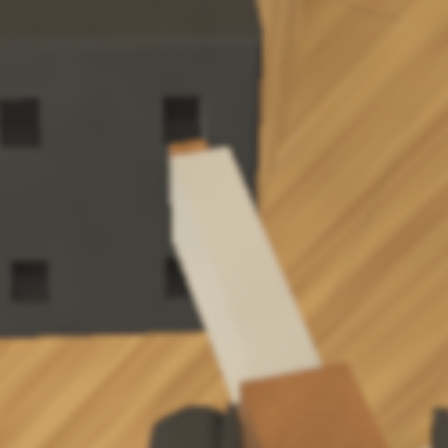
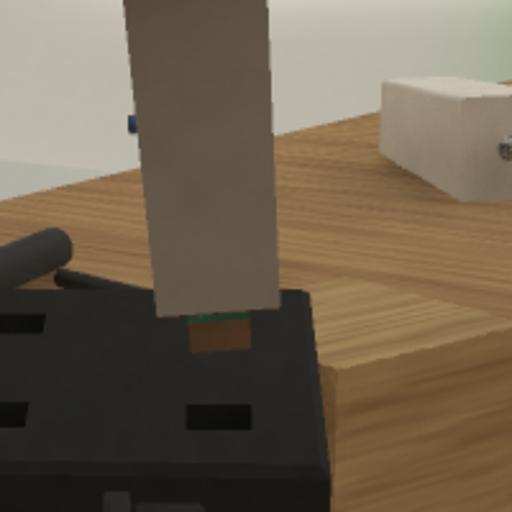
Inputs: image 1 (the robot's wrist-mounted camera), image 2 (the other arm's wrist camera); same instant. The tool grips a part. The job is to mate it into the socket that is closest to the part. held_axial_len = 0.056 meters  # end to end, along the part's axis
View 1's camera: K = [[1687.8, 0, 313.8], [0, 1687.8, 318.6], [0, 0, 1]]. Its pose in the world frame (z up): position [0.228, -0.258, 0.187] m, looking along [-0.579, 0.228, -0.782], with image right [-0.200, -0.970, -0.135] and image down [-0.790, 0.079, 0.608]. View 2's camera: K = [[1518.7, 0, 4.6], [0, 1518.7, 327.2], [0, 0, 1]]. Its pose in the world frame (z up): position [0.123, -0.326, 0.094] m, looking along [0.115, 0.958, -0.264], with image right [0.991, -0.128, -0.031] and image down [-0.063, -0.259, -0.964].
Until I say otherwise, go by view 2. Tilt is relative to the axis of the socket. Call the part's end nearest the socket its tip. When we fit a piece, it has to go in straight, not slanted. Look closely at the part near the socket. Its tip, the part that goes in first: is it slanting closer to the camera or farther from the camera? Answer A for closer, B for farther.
B
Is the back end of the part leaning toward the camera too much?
Yes
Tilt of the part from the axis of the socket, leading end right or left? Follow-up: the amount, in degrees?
right, 4 degrees
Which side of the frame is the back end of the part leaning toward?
Left
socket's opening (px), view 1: (183, 120)
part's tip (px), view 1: (187, 163)
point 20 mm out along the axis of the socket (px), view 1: (197, 246)
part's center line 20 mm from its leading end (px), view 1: (245, 307)
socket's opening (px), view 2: (218, 416)
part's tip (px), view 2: (220, 338)
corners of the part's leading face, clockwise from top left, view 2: (189, 327), (248, 323), (251, 349), (191, 353)
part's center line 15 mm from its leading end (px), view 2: (208, 181)
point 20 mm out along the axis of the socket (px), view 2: (220, 192)
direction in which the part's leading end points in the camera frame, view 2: [0.15, 0.76, 0.63]
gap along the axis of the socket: 7 mm
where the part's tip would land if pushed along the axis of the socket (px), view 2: (219, 416)
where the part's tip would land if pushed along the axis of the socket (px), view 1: (182, 120)
